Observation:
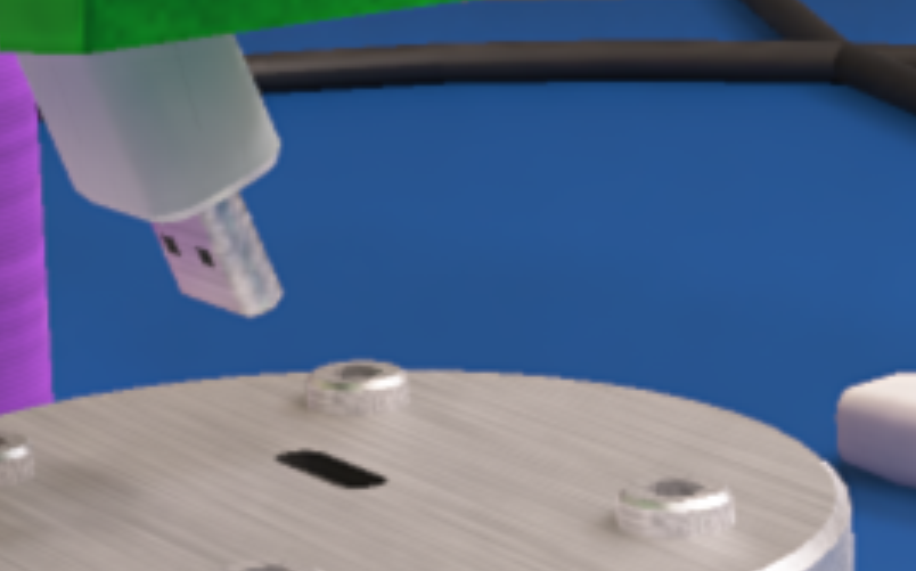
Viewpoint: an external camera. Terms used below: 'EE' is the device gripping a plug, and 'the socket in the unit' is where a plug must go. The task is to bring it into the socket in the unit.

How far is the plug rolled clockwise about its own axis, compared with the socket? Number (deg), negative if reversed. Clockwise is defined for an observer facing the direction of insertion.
0.7
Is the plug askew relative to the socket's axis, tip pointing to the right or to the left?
right
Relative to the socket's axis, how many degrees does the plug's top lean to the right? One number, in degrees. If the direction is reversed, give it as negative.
-19.2
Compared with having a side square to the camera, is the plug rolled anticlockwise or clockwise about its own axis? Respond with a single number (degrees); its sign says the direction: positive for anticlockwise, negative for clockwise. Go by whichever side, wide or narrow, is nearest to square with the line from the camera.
21.8
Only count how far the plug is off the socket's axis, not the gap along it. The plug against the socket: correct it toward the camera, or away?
away
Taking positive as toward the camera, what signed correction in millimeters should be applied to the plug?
-2.6 mm
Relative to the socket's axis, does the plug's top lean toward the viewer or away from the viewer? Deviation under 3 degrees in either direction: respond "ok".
toward
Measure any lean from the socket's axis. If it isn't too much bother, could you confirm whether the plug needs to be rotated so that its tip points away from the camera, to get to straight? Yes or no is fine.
No
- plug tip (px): [233, 295]
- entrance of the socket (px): [330, 469]
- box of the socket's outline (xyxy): [274, 450, 387, 488]
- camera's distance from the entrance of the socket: 21.5 cm
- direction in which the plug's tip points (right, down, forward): [0.38, 0.89, 0.26]
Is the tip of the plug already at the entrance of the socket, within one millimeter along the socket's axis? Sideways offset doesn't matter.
no
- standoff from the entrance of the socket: 9.9 mm
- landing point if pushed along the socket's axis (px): [242, 487]
